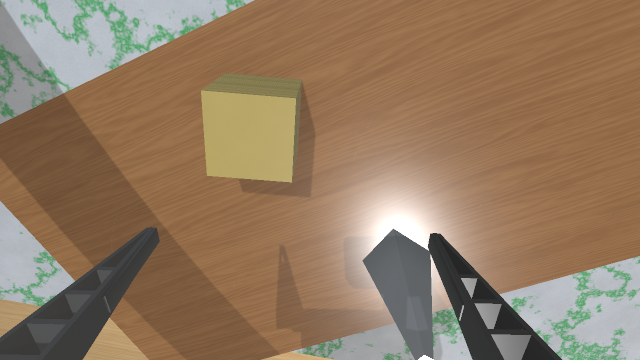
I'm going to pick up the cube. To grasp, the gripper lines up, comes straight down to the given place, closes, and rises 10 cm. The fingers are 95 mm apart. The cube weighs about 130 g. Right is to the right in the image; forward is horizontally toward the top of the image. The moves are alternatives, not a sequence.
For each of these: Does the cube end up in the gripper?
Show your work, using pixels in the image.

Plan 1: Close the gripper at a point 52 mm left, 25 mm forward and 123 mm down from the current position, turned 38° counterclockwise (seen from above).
Open fingertips: (173, 131) and (283, 39)
Their height above the table: 25 mm
Way in: clear.
The fingers overlap it by 28 mm from their tips.
They meet a corner or a slope.
That's too steep for friction to hold.
Answer: No

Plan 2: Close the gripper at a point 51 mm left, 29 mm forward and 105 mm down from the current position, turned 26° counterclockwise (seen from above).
Open fingertips: (153, 121) and (291, 50)
Their height above the table: 43 mm
Way in: clear.
The fingers overlap it by 10 mm from their tips.
They meet a corner or a slope.
That's too steep for friction to hold.
Answer: No

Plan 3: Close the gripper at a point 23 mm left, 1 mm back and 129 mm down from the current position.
Open fingertips: (204, 123) and (344, 126)
Their height above the table: 20 mm
Way in: clear.
The fingers overlap it by 33 mm from their tips.
Width at the pads: 52 mm
Once gripped, the pads press on it head-on.
Weight: about 130 g
Center of mass: (256, 125), 2 mm horizontally from the middle of where it's gripped
The pads can hold that.
Answer: Yes

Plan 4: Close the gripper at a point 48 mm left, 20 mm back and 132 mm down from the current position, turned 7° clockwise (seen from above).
Open fingertips: (175, 139) and (309, 157)
Their height above the table: 16 mm
Way in: clear.
The fingers overlap it by 37 mm from their tips.
Width at the pads: 53 mm
Once gripped, the pads press on it head-on.
Weight: about 130 g
Center of mass: (256, 125), 25 mm horizontally from the middle of where it's gripped
The pads can hold that.
Answer: Yes

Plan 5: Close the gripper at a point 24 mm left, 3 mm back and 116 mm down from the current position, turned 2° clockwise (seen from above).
Open fingertips: (198, 129) and (345, 138)
Their height above the table: 32 mm
Way in: clear.
The fingers overlap it by 21 mm from their tips.
Width at the pads: 52 mm
Once gripped, the pads press on it head-on.
Weight: about 130 g
Center of mass: (256, 125), 4 mm horizontally from the middle of where it's gripped
The pads can hold that.
Answer: Yes
